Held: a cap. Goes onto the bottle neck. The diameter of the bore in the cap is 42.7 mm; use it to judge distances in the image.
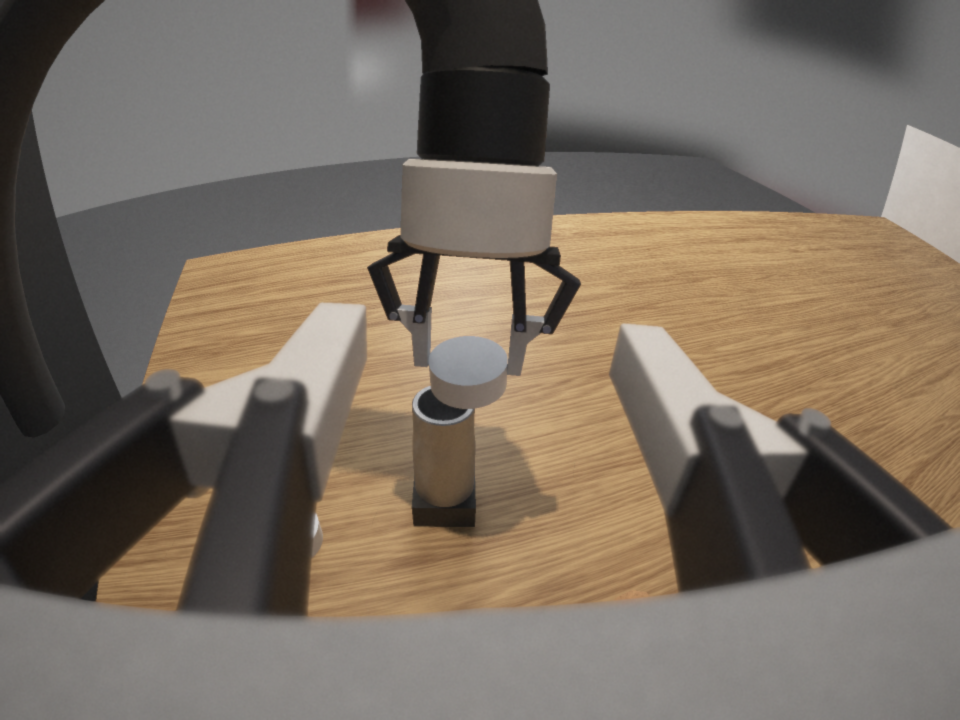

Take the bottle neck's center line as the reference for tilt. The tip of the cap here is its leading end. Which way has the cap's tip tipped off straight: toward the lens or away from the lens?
Away from the lens, by 2°.
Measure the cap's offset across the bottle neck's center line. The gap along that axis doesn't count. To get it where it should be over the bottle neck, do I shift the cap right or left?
left
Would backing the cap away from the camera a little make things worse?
No
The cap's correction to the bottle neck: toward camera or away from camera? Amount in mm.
Away from camera, 3.2 mm.
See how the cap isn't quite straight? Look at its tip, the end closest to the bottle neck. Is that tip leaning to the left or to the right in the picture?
Right
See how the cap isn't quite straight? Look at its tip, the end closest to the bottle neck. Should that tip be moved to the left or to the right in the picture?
Left
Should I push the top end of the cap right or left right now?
Right
